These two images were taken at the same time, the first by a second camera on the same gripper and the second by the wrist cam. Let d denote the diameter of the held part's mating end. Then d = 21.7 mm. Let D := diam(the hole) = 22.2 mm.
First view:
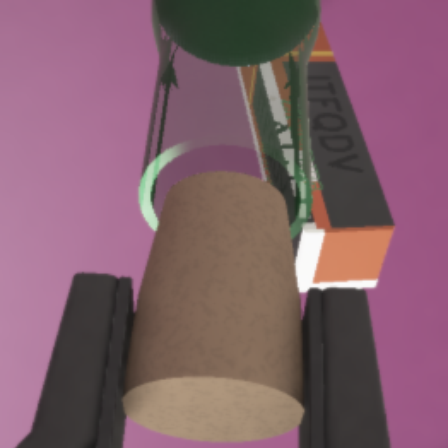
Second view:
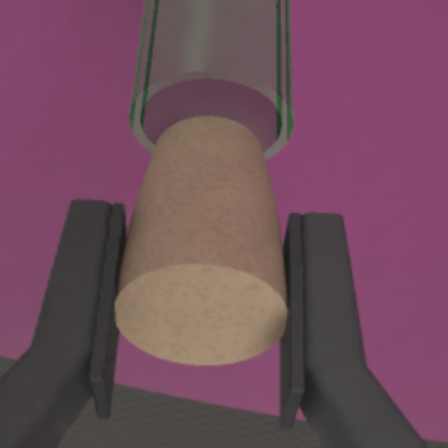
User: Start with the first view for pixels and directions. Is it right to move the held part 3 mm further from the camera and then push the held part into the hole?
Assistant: Not yet. Swing the held part's tail end 11.4° nearer to the camera, pivoting on its leading end. Then make that move, and guide it straight in.
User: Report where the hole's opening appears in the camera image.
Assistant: (225, 201)
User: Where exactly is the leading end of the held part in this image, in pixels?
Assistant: (225, 206)
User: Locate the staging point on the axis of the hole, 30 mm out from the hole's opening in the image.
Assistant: (216, 369)
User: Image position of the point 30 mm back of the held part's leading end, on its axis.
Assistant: (213, 405)
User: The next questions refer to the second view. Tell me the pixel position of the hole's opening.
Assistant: (211, 124)
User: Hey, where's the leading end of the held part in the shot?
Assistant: (208, 157)
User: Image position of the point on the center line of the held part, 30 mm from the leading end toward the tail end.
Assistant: (201, 313)
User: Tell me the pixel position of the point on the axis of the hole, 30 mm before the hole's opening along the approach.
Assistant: (201, 298)
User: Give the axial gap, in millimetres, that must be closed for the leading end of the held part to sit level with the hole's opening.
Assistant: 4 mm
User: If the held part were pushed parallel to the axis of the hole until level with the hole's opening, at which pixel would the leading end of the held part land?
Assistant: (210, 136)
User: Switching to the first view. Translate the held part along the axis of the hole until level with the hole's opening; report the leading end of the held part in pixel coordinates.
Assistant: (226, 186)
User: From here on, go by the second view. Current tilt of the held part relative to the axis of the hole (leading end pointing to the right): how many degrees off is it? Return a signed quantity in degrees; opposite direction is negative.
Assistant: -0.3
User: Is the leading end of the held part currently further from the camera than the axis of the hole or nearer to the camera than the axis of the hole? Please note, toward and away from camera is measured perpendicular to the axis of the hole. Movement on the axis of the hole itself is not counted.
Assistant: Further
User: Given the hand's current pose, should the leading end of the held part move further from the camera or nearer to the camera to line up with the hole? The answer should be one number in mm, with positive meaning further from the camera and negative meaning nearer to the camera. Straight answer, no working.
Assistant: -3
